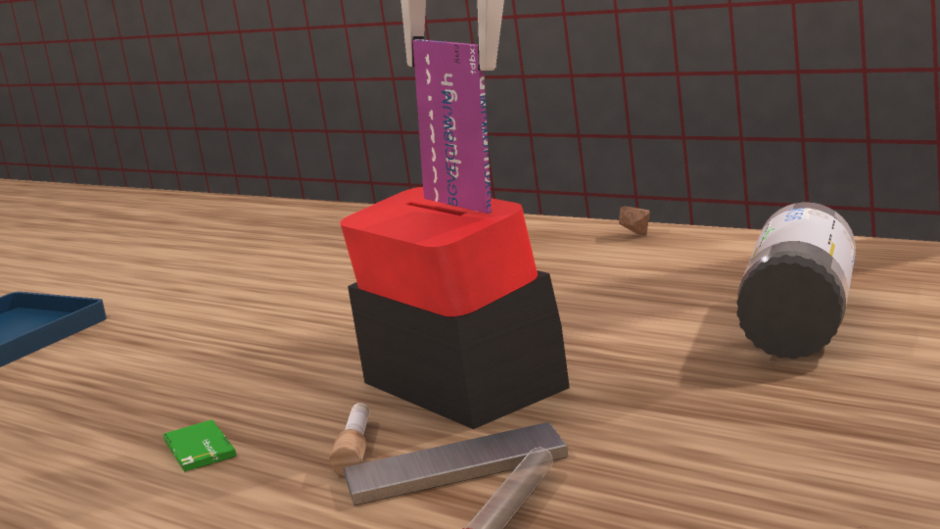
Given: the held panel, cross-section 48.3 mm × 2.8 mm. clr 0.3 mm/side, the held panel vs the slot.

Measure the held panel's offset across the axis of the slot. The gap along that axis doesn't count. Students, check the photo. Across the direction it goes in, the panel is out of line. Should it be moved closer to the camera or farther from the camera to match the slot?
Farther

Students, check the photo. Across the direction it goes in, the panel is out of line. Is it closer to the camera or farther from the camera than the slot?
Closer

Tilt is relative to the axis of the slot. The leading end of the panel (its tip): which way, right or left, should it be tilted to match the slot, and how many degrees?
Right, 10°

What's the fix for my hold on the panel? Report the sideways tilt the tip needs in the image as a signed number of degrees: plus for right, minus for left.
10°

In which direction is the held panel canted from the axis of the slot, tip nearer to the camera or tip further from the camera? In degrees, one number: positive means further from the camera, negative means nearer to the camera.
-3

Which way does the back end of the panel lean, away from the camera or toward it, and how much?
Away from the camera, 3 degrees.

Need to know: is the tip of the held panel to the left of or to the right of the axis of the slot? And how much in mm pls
11 mm right

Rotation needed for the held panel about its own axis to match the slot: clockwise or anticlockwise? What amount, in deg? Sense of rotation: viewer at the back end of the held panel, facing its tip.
4° clockwise

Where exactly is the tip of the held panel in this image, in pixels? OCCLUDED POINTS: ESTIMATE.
(456,205)

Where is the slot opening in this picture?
(434,208)

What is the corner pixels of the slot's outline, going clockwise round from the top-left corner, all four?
(405,203), (410,201), (465,212), (460,215)

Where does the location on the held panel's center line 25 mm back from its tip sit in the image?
(453,154)

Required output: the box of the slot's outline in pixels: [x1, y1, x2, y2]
[405, 201, 465, 215]

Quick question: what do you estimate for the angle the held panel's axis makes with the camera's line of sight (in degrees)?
76

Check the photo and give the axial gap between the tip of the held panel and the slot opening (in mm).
3

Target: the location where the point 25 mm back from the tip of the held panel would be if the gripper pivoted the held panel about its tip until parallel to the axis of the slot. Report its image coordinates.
(444,156)

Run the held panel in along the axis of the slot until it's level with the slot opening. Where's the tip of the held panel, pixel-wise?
(458,212)
